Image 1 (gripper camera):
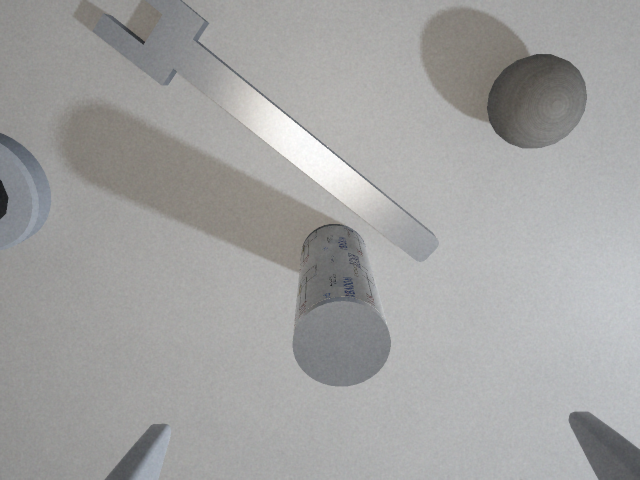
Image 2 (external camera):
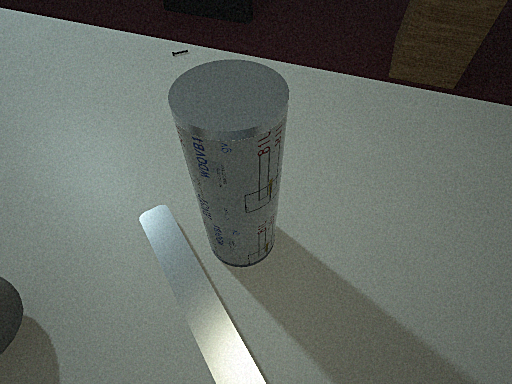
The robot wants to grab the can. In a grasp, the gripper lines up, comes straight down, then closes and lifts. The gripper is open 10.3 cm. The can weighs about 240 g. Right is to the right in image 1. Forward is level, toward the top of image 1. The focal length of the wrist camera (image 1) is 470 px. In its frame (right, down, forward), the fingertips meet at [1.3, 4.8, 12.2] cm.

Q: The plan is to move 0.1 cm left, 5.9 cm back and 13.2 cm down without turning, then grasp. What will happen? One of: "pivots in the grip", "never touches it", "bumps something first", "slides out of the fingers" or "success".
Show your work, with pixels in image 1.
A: Open fingertips: [248, 347] and [430, 342]
Their height above the table: 12.3 cm
Way in: clear.
The fingers overlap it by 1.1 cm from their tips.
Width at the pads: 5.2 cm
Once gripped, the pads press on it about 10° from head-on.
Weight: about 240 g
Center of mass: [337, 291], 0.7 cm horizontally from the middle of where it's gripped
The pads can hold that.
Answer: success
